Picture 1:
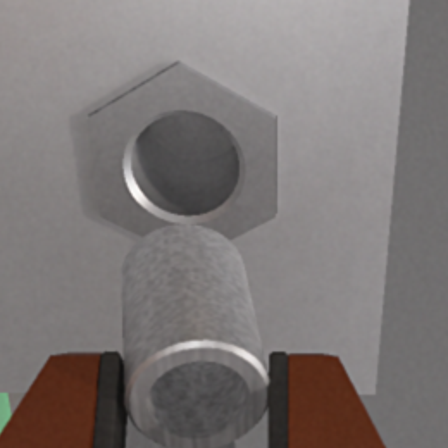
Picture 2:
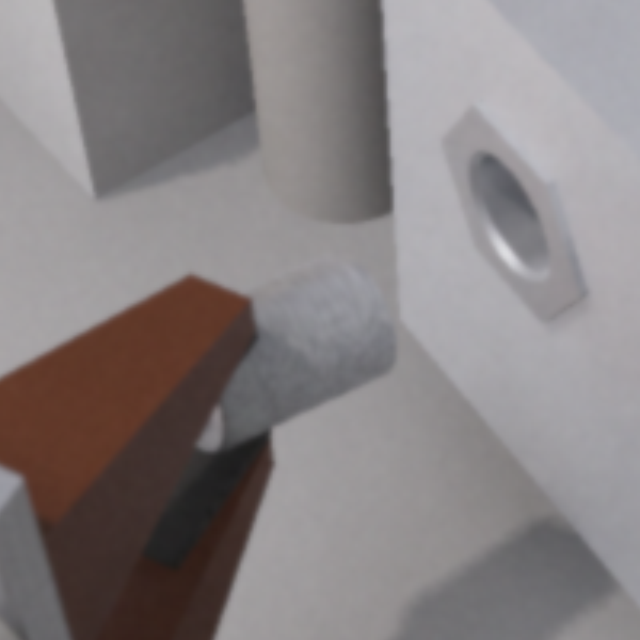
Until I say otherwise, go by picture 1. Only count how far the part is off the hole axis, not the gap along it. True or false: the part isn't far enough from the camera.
False
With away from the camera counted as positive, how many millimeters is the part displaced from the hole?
3.3 mm
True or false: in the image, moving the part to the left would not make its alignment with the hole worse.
True
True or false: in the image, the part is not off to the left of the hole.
True
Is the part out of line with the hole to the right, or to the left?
right
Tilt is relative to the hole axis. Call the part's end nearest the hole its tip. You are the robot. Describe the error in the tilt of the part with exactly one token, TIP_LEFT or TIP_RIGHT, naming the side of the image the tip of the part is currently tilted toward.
TIP_LEFT
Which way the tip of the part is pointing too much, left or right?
It points too much to the left.
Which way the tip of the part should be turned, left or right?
It should be turned to the right.
